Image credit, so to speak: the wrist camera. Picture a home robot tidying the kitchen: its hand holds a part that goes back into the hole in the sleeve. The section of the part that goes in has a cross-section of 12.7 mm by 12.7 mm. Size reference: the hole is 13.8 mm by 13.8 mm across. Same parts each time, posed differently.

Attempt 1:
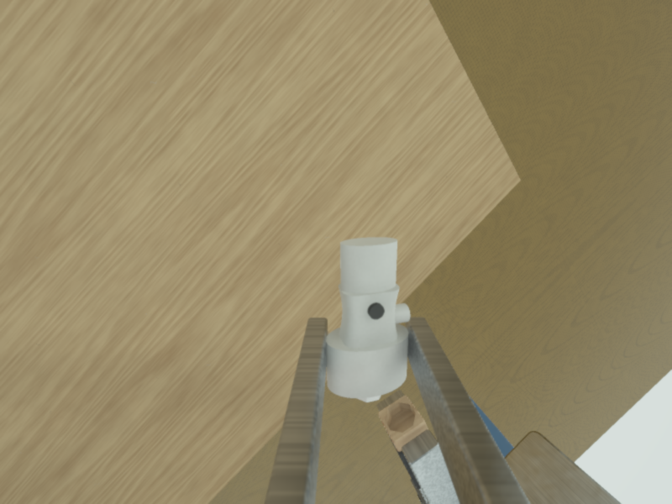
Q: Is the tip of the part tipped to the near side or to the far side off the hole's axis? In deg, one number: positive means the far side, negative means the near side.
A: -2
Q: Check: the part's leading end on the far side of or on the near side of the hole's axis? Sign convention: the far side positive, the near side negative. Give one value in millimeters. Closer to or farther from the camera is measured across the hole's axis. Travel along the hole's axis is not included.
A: -3.6

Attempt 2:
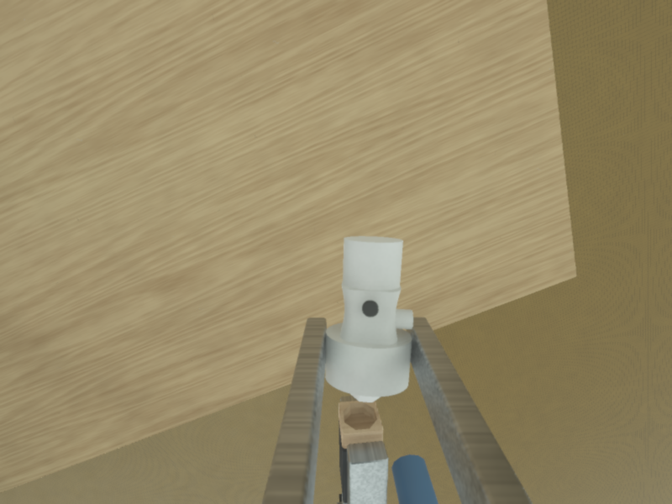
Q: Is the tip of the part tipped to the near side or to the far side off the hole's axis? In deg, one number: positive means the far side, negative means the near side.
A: -3
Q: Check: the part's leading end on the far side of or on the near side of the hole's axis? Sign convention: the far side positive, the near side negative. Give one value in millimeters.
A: -0.3

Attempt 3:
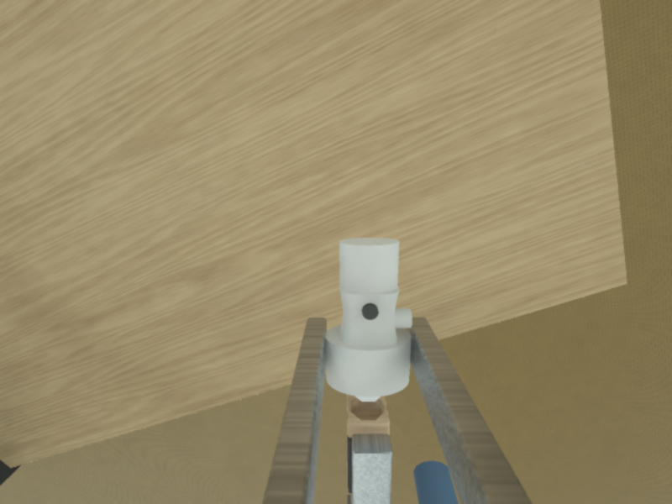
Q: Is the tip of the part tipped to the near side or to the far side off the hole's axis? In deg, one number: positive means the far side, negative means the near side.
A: 0
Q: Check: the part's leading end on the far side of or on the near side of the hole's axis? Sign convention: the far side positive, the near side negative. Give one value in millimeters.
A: 0.0

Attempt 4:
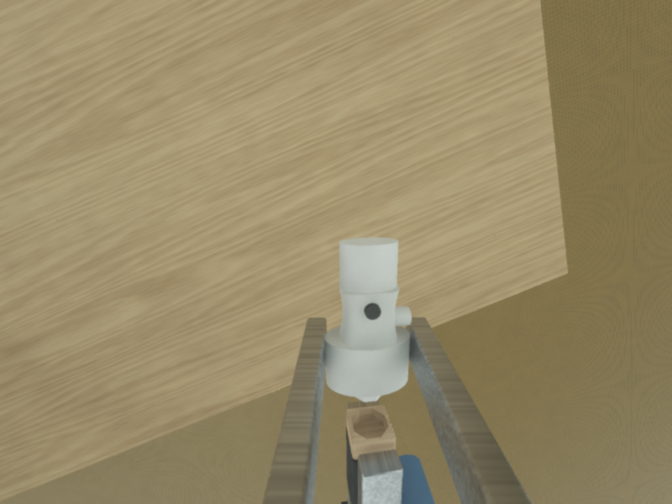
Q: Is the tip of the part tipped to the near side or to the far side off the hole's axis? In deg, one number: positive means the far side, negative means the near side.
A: 0
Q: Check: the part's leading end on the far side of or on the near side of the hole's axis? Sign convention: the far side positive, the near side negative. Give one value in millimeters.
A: 6.9

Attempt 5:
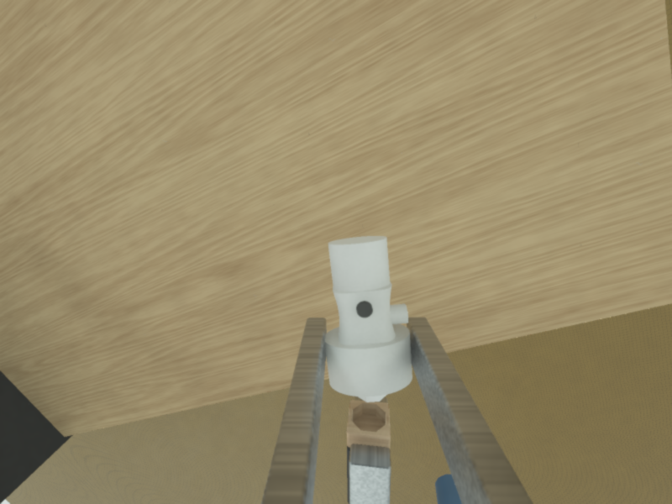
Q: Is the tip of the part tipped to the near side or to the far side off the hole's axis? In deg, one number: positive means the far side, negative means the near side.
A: -2
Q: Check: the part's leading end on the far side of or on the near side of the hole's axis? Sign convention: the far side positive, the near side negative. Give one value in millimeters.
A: 3.8

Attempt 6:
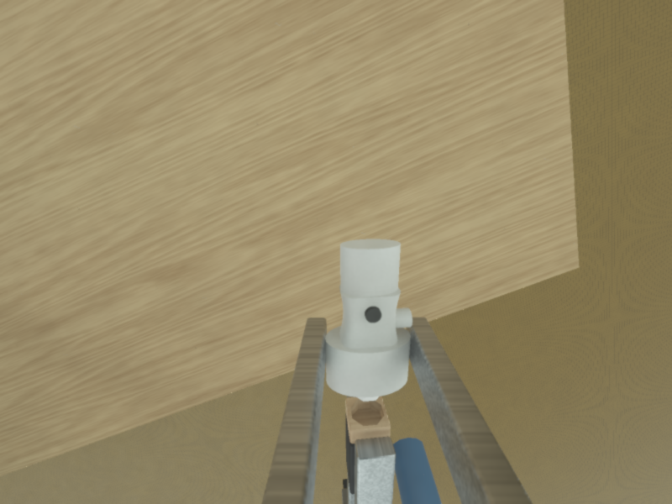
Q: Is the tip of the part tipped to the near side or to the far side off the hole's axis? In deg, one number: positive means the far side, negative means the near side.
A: 0
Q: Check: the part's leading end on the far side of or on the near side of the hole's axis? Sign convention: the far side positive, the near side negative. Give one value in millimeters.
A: -0.1

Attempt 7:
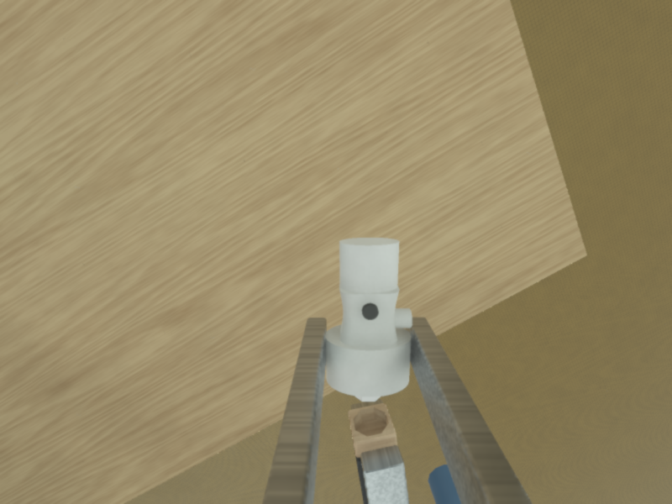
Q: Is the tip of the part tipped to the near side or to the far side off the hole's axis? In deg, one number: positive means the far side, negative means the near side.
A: 3
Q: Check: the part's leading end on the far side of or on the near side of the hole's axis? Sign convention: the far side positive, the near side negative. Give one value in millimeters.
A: 4.1

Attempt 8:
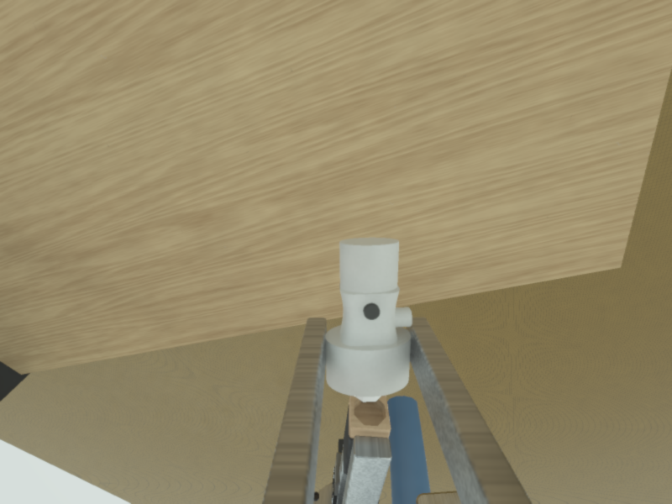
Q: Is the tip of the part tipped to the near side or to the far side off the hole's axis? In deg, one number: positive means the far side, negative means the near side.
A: -11
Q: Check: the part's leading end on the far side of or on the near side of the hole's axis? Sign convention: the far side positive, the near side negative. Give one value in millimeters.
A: -0.9
